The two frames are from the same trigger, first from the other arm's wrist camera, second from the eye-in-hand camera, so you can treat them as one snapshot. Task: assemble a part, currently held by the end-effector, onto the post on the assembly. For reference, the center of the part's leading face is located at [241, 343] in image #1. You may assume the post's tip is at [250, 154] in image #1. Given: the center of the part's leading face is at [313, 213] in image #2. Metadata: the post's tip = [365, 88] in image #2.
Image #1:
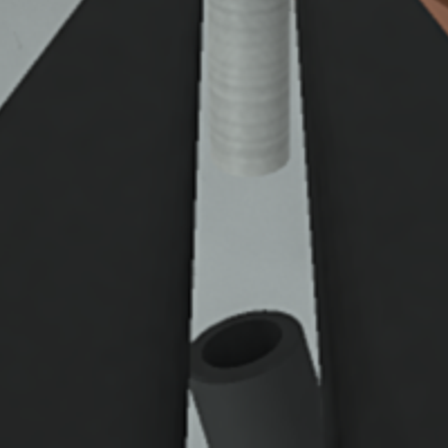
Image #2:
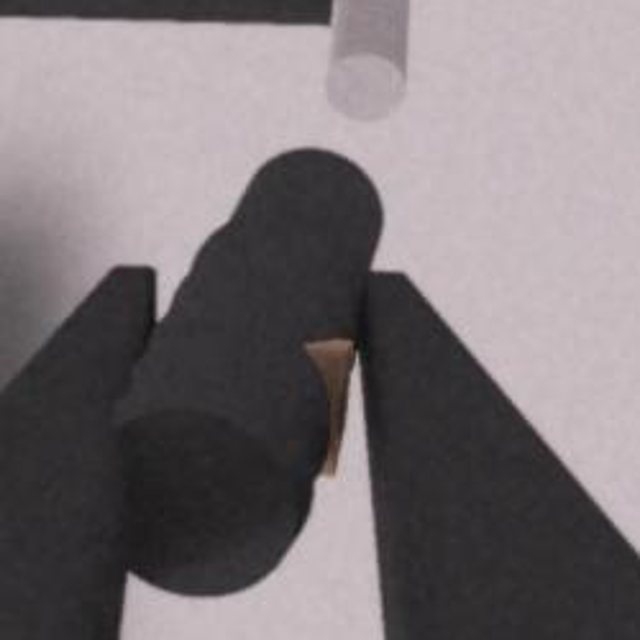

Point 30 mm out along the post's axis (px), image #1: [252, 432]
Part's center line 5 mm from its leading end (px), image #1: [257, 392]
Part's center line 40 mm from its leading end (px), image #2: [205, 468]
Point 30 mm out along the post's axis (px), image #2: [348, 326]
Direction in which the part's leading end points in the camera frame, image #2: [0.21, -0.37, 0.91]
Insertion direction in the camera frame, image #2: [0.11, -0.62, 0.77]
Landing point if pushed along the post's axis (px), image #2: [326, 88]
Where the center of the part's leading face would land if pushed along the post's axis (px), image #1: [239, 175]
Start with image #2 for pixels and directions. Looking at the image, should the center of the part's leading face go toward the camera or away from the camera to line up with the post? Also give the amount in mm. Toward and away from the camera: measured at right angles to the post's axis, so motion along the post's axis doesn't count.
Toward, 0.3 mm
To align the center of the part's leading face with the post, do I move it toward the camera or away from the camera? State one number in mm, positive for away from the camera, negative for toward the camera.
-0.3
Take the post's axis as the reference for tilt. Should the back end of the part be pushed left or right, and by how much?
Right, 6°
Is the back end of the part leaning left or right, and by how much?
Left, 6°
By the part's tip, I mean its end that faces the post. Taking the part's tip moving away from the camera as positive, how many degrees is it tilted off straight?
16°
